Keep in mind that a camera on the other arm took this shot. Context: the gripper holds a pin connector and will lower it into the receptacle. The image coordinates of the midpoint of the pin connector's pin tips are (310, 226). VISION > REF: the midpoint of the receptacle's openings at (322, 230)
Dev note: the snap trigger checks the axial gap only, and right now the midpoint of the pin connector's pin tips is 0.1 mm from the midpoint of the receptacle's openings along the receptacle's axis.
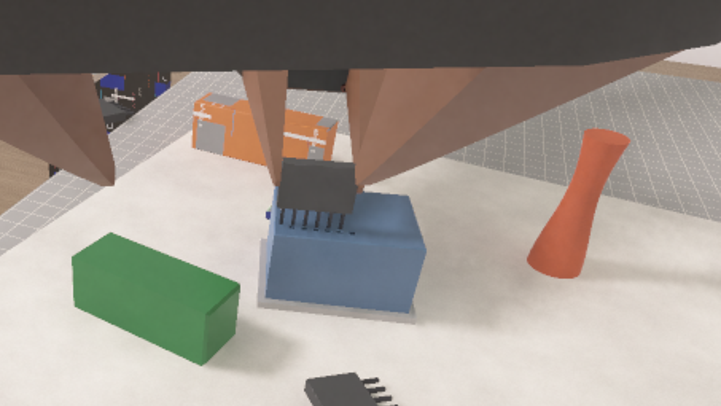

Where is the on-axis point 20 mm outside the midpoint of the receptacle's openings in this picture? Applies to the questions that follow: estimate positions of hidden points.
(330, 187)
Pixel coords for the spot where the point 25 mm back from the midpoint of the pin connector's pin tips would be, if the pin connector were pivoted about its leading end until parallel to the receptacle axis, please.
(319, 173)
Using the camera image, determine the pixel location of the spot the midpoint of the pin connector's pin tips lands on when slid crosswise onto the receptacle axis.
(322, 229)
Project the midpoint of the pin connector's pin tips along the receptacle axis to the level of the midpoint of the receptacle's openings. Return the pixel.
(310, 226)
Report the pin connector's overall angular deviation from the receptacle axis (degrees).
0 deg
